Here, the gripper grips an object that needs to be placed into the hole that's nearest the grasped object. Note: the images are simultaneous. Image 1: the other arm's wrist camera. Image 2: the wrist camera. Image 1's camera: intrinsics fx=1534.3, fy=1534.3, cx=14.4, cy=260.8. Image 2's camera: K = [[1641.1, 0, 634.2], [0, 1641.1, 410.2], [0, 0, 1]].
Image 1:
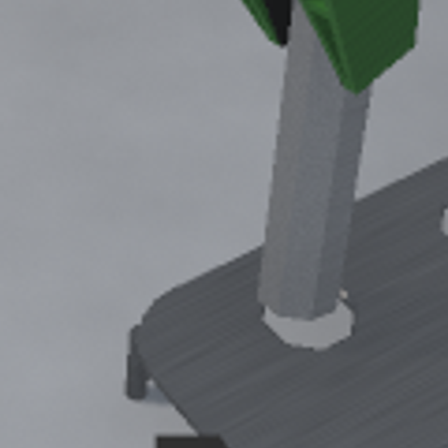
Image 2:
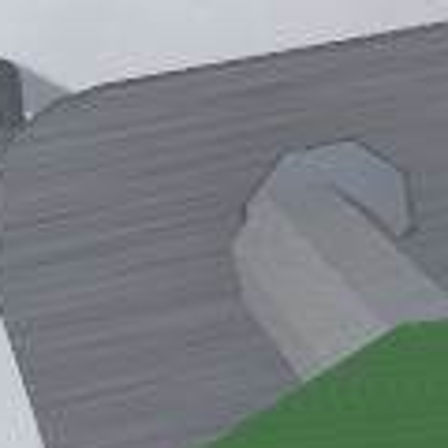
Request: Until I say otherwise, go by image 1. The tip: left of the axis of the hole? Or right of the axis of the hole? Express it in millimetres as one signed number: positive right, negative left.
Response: -3.1
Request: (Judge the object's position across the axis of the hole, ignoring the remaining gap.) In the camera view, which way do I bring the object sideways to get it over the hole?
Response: To the right
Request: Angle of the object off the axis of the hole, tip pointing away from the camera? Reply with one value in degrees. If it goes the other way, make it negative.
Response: -11
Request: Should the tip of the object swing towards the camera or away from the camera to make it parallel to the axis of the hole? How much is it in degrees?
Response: Away, 11 degrees
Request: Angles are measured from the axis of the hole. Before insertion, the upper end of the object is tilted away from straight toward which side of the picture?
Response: Left
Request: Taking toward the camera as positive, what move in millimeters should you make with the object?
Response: -2.7 mm
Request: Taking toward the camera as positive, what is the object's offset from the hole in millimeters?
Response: 2.7 mm
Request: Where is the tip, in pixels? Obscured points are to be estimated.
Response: [297, 295]
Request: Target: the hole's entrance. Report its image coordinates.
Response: [309, 311]
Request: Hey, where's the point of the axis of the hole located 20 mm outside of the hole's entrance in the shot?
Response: [322, 248]
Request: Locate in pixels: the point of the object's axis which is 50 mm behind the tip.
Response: [327, 88]
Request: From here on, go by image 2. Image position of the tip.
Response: [308, 255]
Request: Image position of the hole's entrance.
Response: [332, 221]
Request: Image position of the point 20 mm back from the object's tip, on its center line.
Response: [359, 310]
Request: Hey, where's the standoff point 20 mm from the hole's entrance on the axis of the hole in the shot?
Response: [367, 304]
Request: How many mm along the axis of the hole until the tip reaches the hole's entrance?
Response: 7.3 mm
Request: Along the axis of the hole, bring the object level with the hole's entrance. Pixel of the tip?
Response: [297, 226]
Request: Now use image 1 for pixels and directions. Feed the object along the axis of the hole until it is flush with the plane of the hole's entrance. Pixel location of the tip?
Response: [293, 318]
